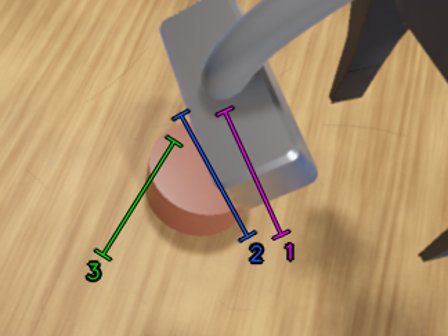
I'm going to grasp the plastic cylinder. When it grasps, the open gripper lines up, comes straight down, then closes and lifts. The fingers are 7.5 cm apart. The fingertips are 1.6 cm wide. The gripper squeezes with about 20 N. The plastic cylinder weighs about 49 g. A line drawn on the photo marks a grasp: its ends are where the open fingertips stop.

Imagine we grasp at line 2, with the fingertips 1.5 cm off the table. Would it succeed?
Yes
